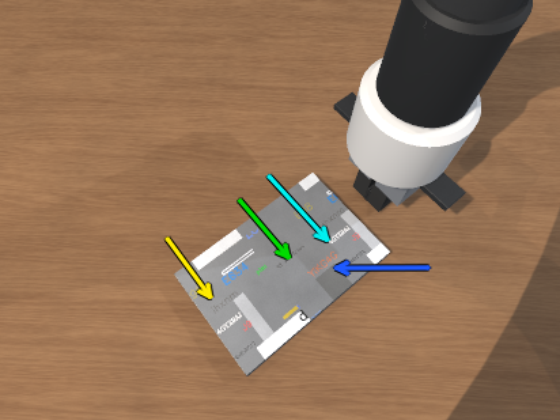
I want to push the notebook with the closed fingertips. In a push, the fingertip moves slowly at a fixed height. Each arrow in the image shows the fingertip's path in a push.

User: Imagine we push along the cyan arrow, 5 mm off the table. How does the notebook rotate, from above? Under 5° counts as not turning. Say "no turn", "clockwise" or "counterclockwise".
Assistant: clockwise
